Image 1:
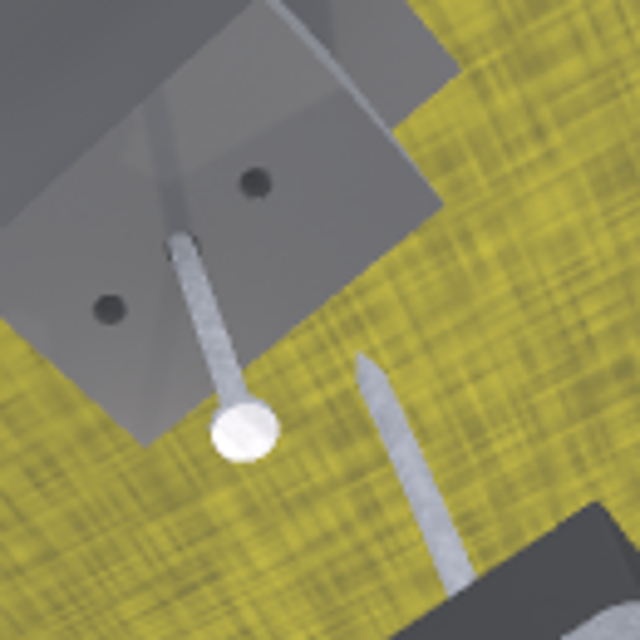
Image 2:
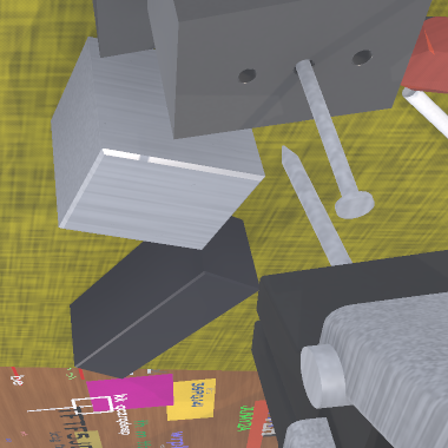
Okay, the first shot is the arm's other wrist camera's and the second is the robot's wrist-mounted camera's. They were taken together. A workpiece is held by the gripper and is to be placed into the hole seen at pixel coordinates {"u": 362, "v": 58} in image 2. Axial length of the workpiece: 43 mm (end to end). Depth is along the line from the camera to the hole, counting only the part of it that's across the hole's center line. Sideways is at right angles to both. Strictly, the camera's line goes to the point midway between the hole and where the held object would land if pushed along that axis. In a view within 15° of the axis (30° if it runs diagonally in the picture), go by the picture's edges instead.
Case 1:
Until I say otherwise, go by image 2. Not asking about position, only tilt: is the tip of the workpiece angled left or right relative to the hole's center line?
Left

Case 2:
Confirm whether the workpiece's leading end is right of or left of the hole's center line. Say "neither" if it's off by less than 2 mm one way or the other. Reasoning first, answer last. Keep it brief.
Tip at (283, 146), hole at (362, 58)
Gap along the axis ≈ 20.8 mm
Pushed straight in, it lands at (252, 47)
Its miss has a component of 99.3 px left
Scale that way ≈ 7.61 px/mm
Offset = 99.3 / 7.61 = 13.0 mm
=> Left

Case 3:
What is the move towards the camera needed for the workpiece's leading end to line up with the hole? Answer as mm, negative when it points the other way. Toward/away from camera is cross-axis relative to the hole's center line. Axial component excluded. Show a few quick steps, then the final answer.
Image 2: tip at (283, 146), hole at (362, 58)
Image 1: tip at (358, 353), hole at (109, 310)
Let g be the gap along the axis, d the offset away from image 2's camera, and s the offset to the right in image 2
s ≈ -13.0 mm
In image 2 it looks 6.3 mm out along the axis: 0.72 g + 0.69 d + 0.05 s = 6.3
In image 1 it looks 6.7 mm out along the axis: 0.48 g - 0.52 d + 0.71 s = 6.7
Solving: g = 20.7 mm, d = -11.5 mm
=> -11.5

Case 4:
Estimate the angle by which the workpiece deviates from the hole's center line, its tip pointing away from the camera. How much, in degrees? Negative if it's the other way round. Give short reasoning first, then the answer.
If it were straight, the workpiece would be seen about 49° from end-on
It's seen about 42° from end-on
Its rear end leans 49 - 42 = 7° towards the camera, so its tip points away from the camera
=> 7
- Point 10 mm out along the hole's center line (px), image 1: (123, 369)
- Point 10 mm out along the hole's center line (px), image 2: (381, 102)
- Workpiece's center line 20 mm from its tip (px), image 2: (333, 247)
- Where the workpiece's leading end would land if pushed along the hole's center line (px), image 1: (297, 229)

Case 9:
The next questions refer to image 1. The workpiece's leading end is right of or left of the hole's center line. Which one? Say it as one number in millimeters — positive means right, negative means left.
17.4

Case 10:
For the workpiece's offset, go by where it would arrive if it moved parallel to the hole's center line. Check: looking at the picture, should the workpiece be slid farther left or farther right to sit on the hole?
Farther left
